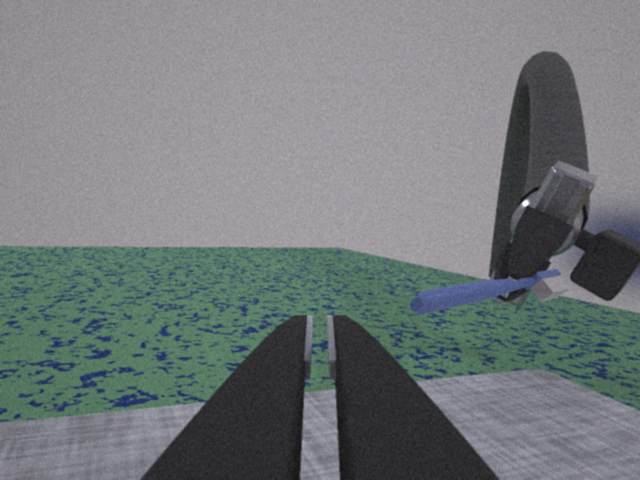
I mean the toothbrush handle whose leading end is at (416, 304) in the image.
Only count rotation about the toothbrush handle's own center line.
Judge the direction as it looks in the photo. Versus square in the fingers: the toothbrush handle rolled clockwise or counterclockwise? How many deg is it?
18° clockwise
